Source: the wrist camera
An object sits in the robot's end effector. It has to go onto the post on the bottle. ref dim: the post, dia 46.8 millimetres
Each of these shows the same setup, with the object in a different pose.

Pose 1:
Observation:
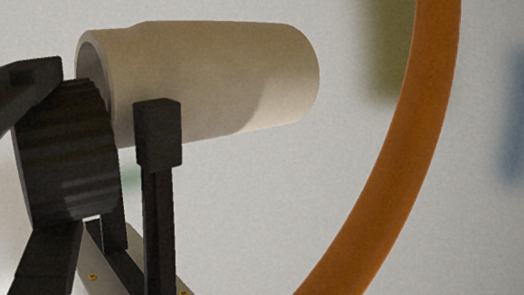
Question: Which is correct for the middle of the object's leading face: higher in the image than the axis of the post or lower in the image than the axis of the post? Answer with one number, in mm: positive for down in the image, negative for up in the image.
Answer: 20.3

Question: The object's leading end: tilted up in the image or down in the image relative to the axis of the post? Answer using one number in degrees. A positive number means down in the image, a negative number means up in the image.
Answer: -1

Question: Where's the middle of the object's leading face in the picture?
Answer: (95, 145)

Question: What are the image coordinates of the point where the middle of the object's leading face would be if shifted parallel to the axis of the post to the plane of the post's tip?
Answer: (99, 144)

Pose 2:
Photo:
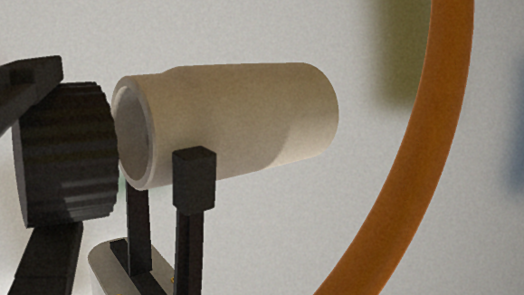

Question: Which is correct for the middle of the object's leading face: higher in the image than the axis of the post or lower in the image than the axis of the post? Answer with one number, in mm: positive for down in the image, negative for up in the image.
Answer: 4.2

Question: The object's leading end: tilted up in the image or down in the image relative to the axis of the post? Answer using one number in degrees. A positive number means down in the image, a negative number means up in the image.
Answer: 3

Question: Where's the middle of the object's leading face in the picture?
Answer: (95, 149)

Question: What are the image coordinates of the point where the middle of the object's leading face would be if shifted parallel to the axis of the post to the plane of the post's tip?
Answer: (135, 143)

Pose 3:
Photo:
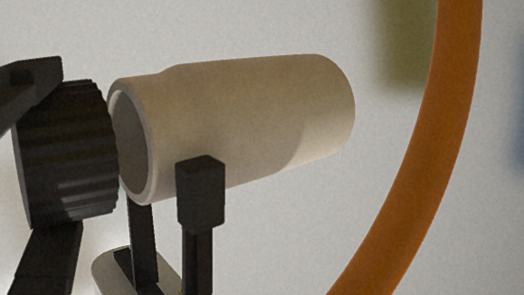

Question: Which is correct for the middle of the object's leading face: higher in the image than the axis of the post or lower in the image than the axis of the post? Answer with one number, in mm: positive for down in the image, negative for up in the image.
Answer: -0.7

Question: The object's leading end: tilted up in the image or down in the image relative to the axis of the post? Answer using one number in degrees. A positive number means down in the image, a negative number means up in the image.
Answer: 2

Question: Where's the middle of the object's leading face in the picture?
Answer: (95, 146)

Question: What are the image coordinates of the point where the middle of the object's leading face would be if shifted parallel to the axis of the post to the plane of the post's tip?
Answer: (118, 142)
